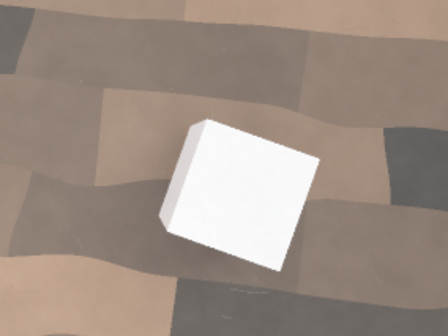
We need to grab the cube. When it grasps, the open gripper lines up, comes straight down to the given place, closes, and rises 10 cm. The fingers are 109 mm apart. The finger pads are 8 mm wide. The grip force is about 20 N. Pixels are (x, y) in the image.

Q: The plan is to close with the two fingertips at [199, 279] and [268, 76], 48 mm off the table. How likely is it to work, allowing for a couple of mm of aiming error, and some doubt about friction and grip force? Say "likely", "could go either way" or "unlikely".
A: likely
